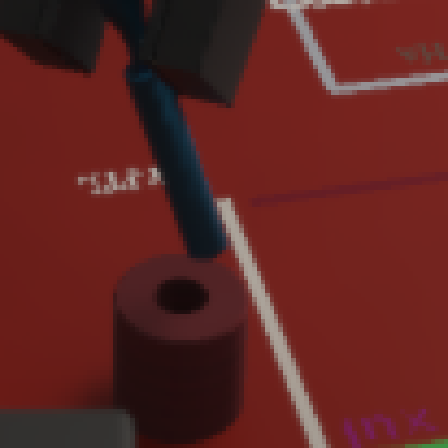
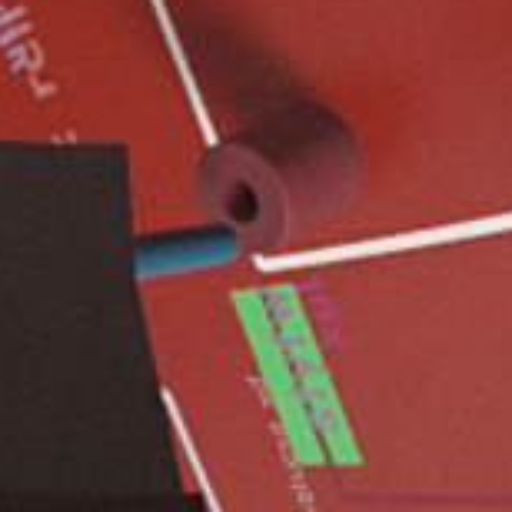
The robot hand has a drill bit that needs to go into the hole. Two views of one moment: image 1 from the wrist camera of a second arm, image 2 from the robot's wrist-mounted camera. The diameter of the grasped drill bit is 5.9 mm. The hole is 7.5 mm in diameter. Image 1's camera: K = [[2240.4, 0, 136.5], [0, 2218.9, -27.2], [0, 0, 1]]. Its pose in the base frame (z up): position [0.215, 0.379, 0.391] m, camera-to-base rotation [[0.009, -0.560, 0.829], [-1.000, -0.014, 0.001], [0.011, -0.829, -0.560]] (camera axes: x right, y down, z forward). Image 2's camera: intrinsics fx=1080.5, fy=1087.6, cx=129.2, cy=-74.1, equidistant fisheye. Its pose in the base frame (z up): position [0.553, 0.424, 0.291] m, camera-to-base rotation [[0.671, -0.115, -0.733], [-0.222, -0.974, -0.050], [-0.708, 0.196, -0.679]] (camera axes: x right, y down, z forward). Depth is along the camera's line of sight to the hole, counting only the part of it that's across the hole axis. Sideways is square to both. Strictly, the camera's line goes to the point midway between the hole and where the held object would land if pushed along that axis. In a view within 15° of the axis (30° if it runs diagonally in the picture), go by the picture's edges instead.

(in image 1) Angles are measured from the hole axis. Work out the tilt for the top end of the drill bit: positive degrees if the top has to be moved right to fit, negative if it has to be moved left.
+18°

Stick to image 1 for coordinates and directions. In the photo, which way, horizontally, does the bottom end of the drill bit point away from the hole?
Right

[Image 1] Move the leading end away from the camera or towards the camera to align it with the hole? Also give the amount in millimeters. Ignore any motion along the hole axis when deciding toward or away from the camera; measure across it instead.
2.1 mm towards

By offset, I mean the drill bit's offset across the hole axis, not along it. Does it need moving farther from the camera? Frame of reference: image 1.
No.

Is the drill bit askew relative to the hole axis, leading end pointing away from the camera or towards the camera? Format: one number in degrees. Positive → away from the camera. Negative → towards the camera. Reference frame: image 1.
-6
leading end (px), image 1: (208, 250)
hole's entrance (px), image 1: (181, 295)
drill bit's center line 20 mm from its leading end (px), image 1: (167, 132)
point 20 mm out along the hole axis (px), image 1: (184, 184)
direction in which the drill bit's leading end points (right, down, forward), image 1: [0.29, 0.85, 0.45]
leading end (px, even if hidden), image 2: (224, 241)
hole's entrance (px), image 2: (239, 200)
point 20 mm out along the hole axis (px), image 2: (144, 254)
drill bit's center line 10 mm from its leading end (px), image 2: (180, 249)
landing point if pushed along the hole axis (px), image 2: (253, 224)
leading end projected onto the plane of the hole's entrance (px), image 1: (207, 286)
